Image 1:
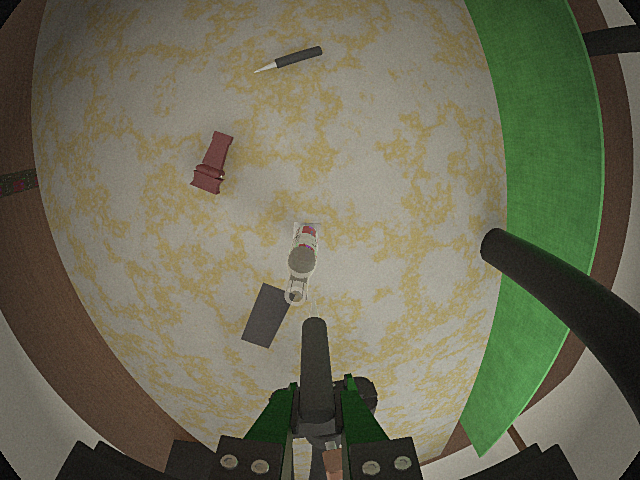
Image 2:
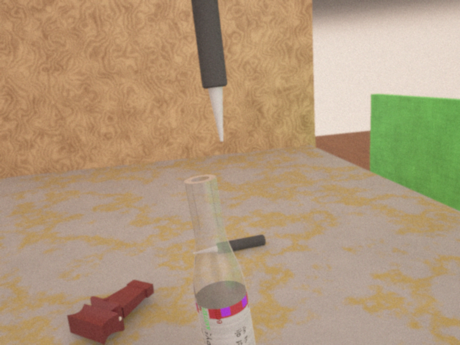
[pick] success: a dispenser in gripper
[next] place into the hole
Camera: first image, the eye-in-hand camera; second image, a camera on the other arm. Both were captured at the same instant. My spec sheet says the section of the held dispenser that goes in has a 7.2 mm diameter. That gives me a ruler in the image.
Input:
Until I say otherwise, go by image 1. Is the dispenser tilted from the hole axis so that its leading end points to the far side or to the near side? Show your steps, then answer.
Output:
Leading end at (313, 299)
50 mm back along its center line: (315, 356)
If it were straight, that would be at (311, 359)
The difference has a component of 2.5 px to the near side
At about 1.51 px/mm, that's 2.5 / 1.51 = 1.7 mm
Its tail end leans asin(1.7 / 50) = 2° that way, so its leading end points to the far side
=> far side

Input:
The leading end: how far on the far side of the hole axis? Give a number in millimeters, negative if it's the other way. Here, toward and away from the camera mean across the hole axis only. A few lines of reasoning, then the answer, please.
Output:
Image 1: leading end at (313, 299), hole at (295, 296)
Image 2: leading end at (221, 141), hole at (200, 178)
Let g be the gap along the axis, d the offset away from image 1's camera, and s the offset to the right in image 1
s ≈ 11.8 mm
In image 1 it looks -0.1 mm out along the axis: 0.54 g + 0.84 d - 0.06 s = -0.1
In image 2 it looks 16.8 mm out along the axis: 0.97 g - 0.22 d - 0.07 s = 16.8
Solving: g = 16.0 mm, d = -9.6 mm
=> -9.6
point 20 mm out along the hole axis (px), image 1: (292, 313)
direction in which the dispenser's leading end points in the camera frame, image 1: [-0.04, -0.29, 0.96]
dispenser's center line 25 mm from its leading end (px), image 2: (215, 90)
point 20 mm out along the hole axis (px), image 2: (192, 139)
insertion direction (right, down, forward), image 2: [0.16, 0.96, 0.22]
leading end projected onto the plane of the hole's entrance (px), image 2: (226, 171)
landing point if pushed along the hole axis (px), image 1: (314, 286)

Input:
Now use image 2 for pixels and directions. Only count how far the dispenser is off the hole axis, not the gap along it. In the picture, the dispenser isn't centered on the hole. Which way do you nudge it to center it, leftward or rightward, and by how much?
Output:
Leftward, 13.9 mm

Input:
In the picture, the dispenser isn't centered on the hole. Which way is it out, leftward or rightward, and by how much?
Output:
Rightward, 13.9 mm

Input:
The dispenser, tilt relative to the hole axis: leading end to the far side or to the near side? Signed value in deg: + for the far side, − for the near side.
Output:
-1
